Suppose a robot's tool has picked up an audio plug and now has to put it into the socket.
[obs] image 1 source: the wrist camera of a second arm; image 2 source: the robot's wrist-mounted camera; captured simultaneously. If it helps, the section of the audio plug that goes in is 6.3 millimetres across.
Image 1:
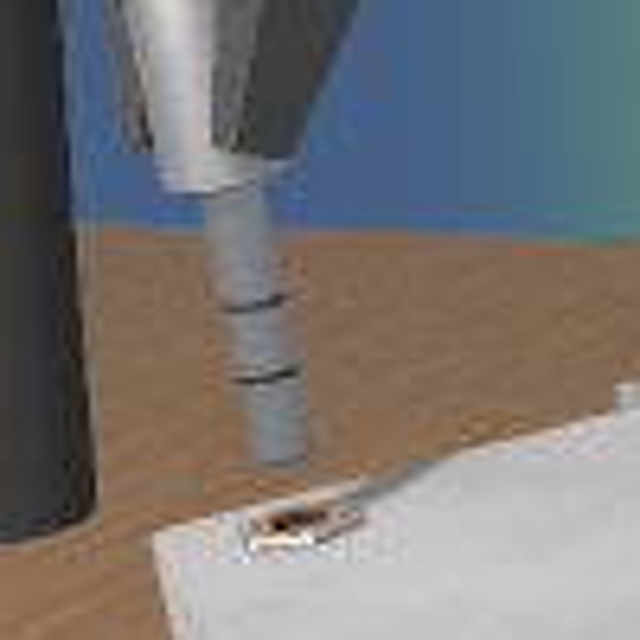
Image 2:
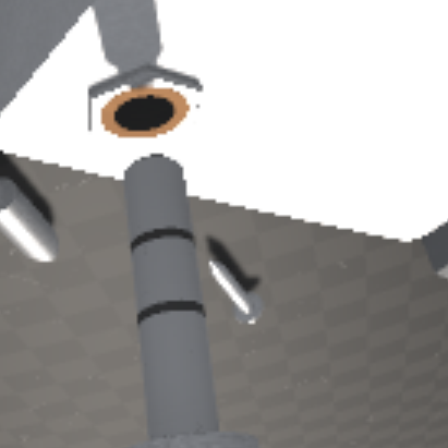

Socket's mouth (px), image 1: (299, 519)
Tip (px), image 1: (286, 459)
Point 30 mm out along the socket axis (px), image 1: (240, 238)
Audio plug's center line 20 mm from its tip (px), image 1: (247, 272)
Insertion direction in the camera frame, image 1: [0.18, 0.96, 0.21]
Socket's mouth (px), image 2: (144, 113)
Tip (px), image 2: (152, 165)
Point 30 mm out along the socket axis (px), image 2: (179, 384)
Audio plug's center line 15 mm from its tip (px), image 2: (169, 299)
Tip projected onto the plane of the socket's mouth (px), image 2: (144, 114)
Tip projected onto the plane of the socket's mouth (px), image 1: (298, 519)
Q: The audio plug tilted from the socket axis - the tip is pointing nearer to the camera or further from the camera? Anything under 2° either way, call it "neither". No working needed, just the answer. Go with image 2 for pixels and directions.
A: neither
